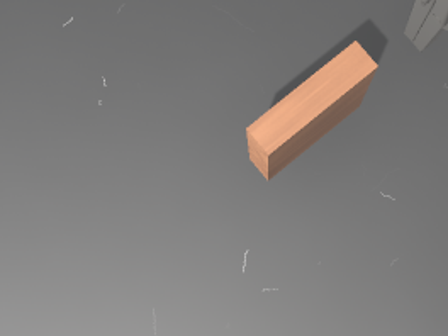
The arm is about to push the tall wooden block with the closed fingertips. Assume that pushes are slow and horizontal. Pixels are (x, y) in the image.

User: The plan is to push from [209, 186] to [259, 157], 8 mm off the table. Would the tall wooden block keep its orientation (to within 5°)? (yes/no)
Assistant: yes
